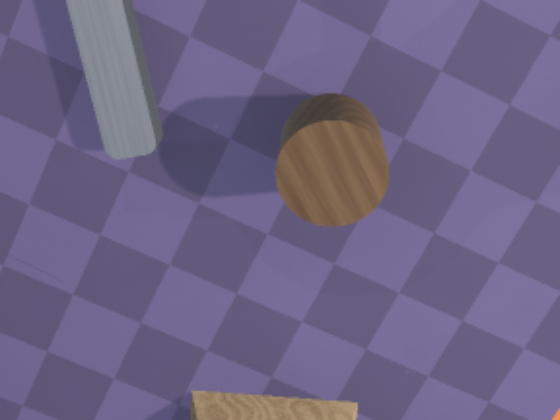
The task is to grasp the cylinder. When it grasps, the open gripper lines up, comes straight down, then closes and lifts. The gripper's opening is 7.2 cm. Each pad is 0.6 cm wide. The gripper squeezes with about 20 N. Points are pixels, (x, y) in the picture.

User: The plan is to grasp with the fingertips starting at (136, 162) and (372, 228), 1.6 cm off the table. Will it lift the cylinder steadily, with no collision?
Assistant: No.
